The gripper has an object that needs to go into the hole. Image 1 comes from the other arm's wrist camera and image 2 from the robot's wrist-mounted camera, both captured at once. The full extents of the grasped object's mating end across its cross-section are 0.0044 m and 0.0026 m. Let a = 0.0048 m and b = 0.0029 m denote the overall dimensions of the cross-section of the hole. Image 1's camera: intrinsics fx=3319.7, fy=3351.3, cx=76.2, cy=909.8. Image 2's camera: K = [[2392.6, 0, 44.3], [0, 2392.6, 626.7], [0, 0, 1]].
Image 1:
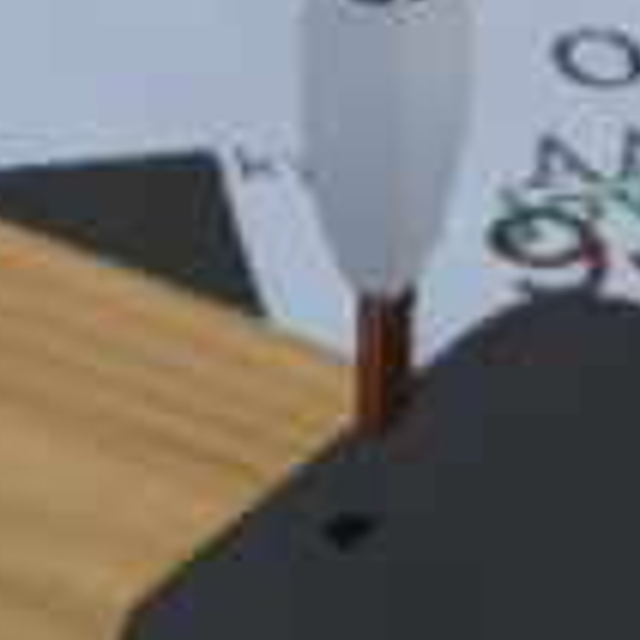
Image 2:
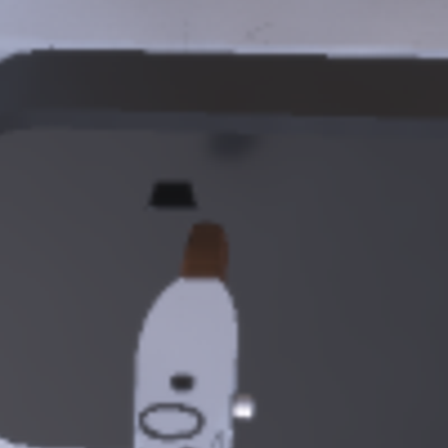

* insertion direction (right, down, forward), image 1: [0.03, 0.74, 0.67]
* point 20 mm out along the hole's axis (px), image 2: (164, 299)
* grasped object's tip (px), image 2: (208, 228)
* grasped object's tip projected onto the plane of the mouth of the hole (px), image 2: (210, 197)
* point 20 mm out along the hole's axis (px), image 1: (357, 292)
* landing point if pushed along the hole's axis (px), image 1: (378, 501)
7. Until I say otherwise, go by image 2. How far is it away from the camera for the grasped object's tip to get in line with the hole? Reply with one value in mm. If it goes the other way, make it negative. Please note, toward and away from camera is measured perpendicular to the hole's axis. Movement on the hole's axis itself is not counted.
0
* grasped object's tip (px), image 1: (381, 430)
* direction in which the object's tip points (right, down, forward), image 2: [0.12, -0.63, 0.77]
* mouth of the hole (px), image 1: (349, 526)
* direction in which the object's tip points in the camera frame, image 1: [0.05, 0.72, 0.69]
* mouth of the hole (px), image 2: (172, 195)
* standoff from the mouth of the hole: 6 mm
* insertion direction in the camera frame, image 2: [0.08, -0.63, 0.77]
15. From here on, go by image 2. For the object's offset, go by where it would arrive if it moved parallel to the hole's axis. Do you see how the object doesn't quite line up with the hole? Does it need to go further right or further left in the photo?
It needs to go further left.
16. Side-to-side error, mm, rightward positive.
4 mm
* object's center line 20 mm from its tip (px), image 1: (384, 194)
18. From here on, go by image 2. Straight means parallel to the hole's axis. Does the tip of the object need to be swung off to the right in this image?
No.
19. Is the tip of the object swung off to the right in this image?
Yes.
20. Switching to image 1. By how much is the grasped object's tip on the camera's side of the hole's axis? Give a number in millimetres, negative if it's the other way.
-3
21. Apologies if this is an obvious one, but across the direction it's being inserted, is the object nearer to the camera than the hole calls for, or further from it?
further
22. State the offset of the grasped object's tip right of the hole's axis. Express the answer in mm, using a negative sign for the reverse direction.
2
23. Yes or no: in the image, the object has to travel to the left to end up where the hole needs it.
Yes
